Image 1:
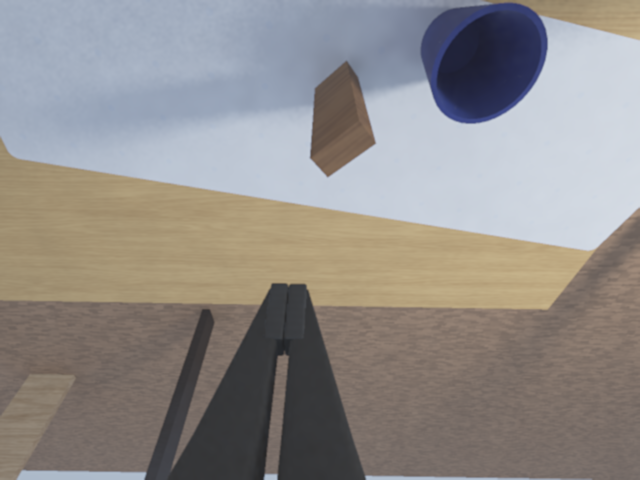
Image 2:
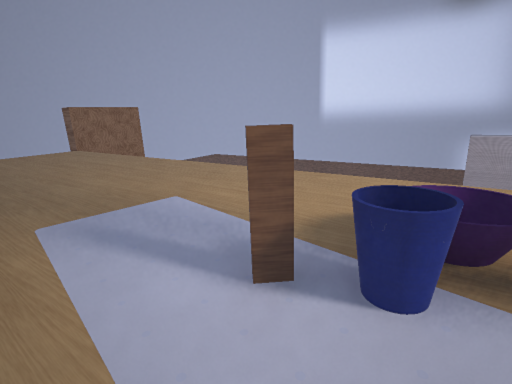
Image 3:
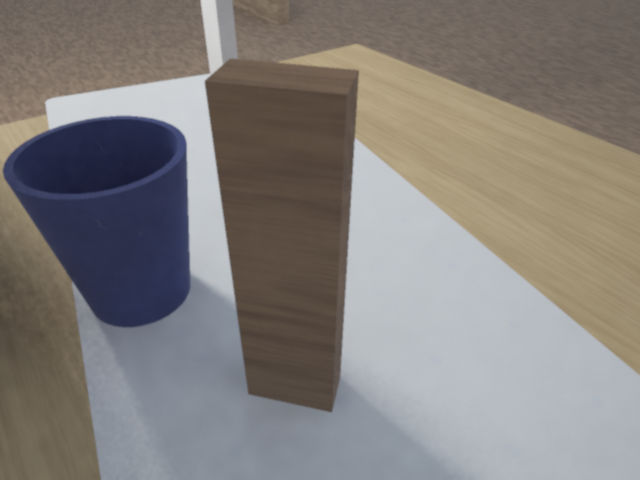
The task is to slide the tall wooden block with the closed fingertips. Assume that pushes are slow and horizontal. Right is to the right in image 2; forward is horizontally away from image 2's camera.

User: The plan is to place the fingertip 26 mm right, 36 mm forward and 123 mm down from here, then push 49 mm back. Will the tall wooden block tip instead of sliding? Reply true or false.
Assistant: true
